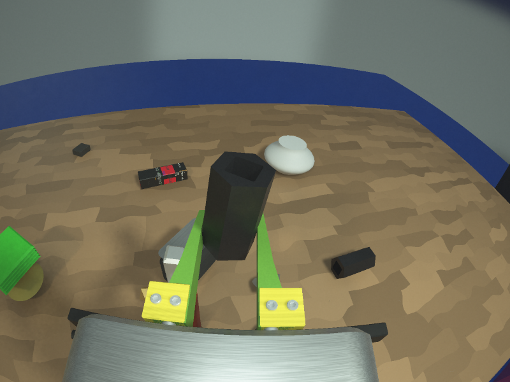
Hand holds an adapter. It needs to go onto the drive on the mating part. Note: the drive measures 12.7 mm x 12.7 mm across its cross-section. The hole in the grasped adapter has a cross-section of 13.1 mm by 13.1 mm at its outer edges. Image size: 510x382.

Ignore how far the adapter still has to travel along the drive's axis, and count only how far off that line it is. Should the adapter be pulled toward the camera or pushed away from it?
pushed

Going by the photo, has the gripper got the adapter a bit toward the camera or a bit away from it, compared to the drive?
A bit toward the camera, 5.1 mm.

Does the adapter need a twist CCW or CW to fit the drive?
It needs a 19.0° twist CCW.

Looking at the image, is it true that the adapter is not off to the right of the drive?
No

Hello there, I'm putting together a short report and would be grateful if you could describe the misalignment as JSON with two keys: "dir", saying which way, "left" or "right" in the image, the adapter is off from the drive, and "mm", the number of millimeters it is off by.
{"dir": "right", "mm": 28.6}

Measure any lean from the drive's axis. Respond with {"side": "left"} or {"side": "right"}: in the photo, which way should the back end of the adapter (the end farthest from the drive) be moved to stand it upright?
{"side": "left"}

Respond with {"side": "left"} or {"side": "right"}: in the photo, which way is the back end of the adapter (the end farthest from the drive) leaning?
{"side": "right"}
